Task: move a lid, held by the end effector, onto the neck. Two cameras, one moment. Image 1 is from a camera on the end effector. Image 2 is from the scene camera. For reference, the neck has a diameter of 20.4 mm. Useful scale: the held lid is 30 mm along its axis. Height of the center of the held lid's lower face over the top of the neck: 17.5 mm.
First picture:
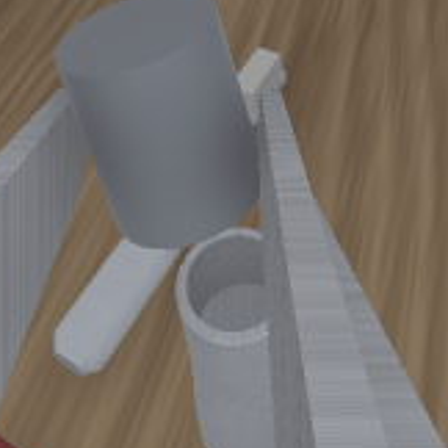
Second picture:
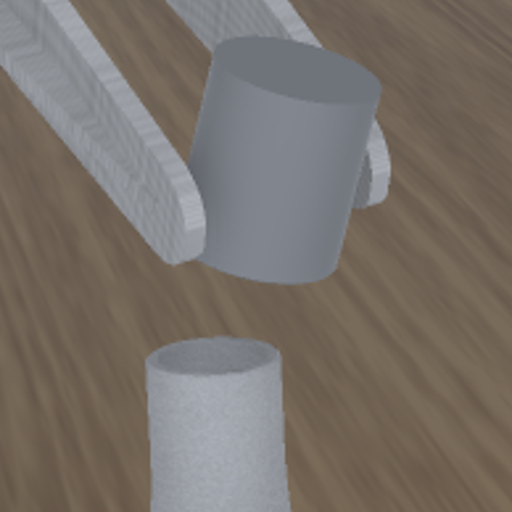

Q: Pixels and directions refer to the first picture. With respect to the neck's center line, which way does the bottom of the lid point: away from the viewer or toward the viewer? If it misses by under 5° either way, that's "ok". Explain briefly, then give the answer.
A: Bottom at (190, 190)
20 mm back along its center line: (154, 84)
If it were straight, that would be at (172, 102)
The difference has a component of 25.7 px away from the viewer
At about 4.83 px/mm, that's 25.7 / 4.83 = 5.3 mm
Its tail end leans asin(5.3 / 20) = 15° that way, so its bottom points toward the viewer
Answer: Toward

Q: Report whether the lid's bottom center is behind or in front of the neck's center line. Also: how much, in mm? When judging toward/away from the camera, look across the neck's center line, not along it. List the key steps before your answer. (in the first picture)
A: The first picture: bottom at (190, 190), neck at (235, 281)
The second picture: bottom at (255, 248), neck at (213, 355)
Let g be the gap along the axis, d the offset away from the first picture's camera, and s the offset to the right in the first picture
s ≈ -4.4 mm
In the first picture it looks 14.1 mm out along the axis: 0.53 g + 0.85 d + 0.03 s = 14.1
In the second picture it looks 16.1 mm out along the axis: 0.95 g - 0.24 d - 0.18 s = 16.1
Solving: g = 17.6 mm, d = 5.8 mm
Answer: Behind, 5.8 mm

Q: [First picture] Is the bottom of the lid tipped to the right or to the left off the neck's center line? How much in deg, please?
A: Right, 6°

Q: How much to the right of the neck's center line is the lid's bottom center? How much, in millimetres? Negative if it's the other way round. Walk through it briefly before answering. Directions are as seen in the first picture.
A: Bottom at (190, 190), neck at (235, 281)
Gap along the axis ≈ 17.5 mm
Pushed straight on, it lands at (204, 255)
Its miss has a component of 26.0 px to the left
Scale that way ≈ 5.91 px/mm
Offset = 26.0 / 5.91 = 4.4 mm
Answer: -4.4
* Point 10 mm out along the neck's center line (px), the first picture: (228, 244)
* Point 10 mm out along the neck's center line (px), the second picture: (210, 294)
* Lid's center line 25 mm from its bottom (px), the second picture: (291, 99)
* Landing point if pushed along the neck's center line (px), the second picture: (260, 357)
